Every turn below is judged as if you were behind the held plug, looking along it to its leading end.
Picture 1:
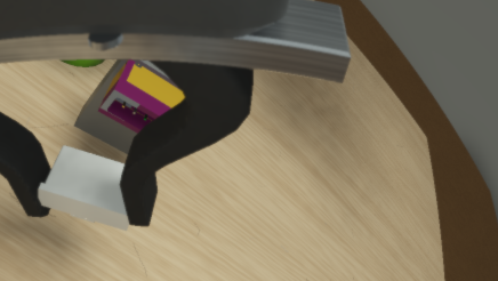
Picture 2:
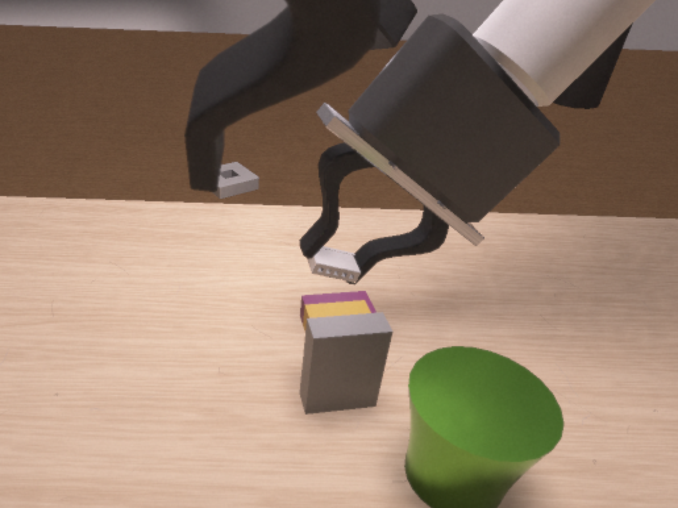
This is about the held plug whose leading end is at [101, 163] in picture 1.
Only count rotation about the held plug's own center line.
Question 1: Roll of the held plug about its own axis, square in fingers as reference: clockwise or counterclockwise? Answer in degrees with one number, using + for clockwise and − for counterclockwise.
20
